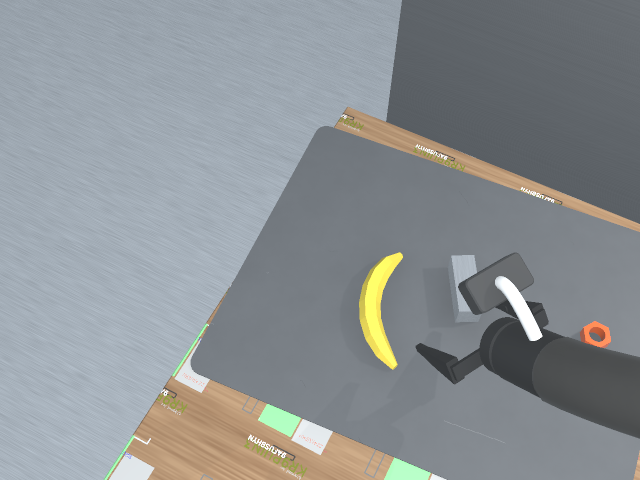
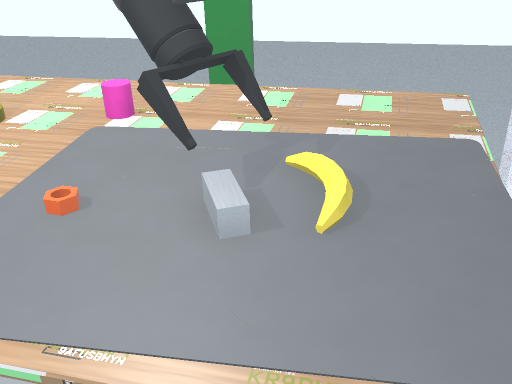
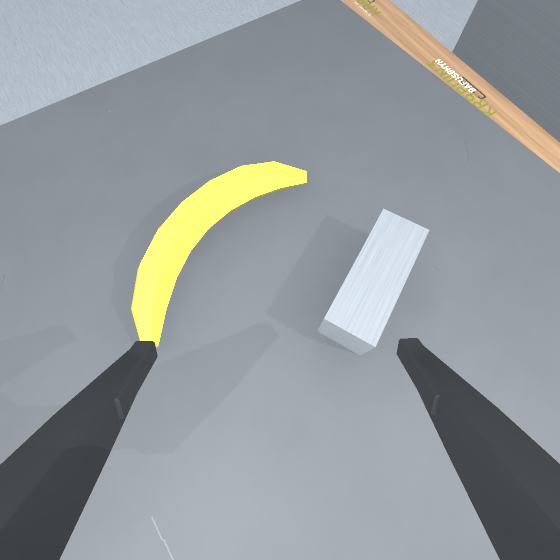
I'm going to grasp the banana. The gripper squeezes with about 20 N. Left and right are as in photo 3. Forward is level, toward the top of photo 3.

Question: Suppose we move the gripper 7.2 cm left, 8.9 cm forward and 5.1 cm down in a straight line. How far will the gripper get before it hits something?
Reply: All the way
